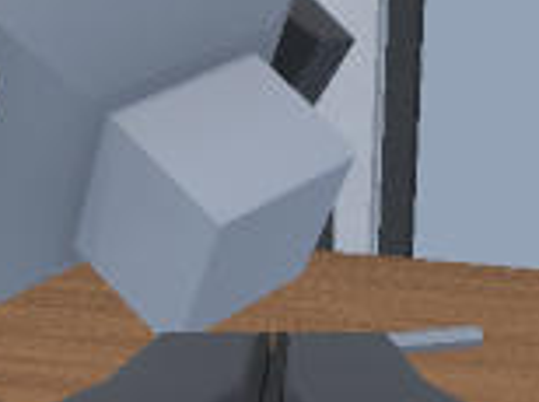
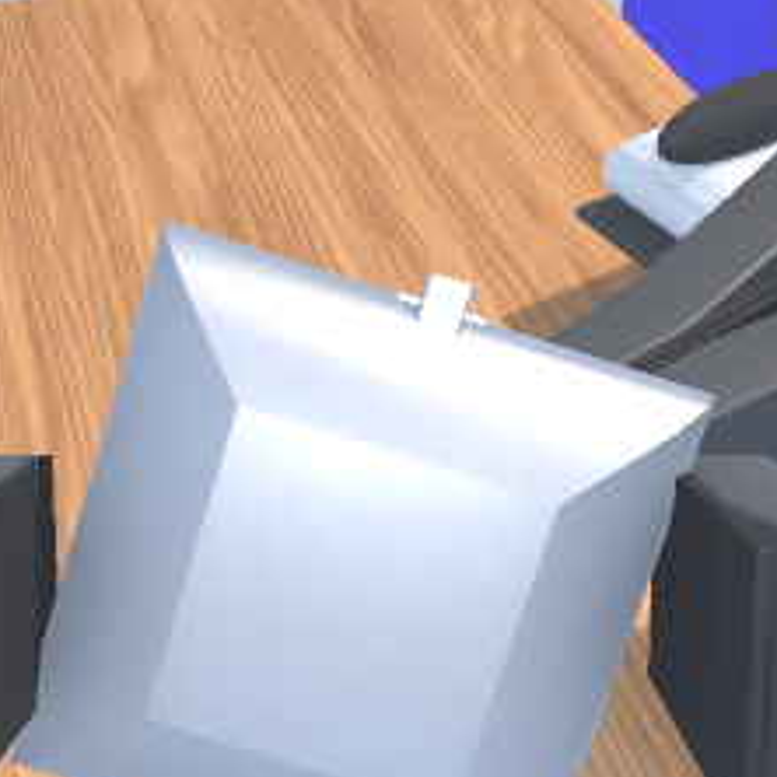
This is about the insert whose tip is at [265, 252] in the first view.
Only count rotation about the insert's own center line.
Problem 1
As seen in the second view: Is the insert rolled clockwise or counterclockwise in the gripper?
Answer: clockwise
